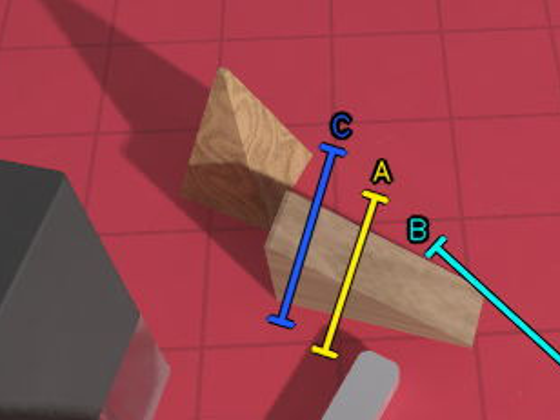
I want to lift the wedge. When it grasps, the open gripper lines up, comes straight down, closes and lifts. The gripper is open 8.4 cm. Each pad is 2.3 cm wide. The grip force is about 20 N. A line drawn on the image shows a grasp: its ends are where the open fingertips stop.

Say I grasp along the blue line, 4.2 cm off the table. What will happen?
It's held firmly, and lifts cleanly.
